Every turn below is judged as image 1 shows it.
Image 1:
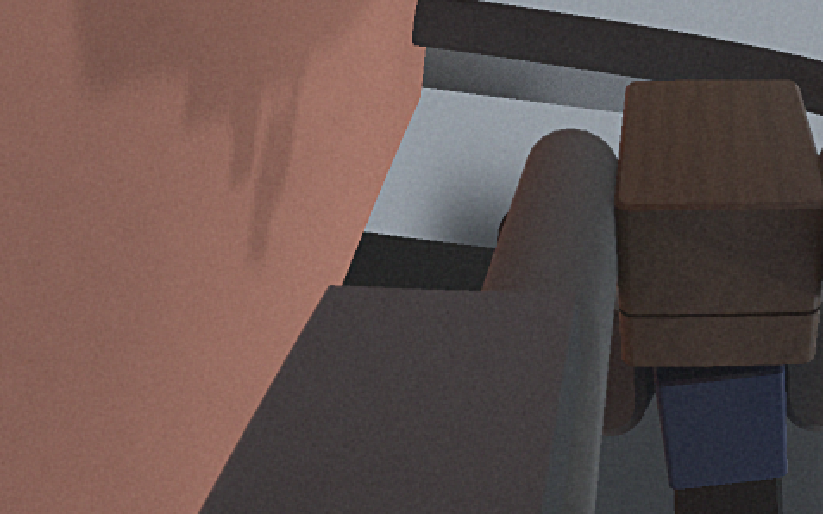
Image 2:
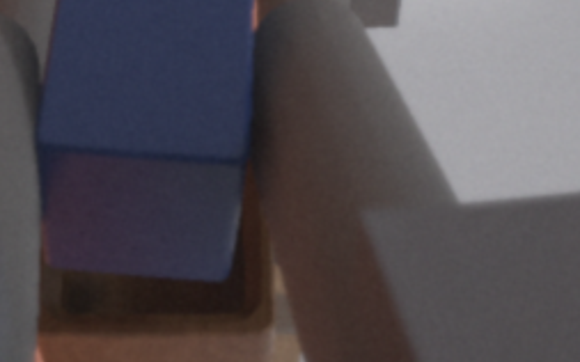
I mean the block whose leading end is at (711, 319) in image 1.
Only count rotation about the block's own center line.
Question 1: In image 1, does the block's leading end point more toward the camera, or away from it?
Toward

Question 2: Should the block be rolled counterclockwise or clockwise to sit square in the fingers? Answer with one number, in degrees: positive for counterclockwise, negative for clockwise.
-8

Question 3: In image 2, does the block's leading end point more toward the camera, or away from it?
Away

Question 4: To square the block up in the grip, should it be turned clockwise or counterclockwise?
Clockwise
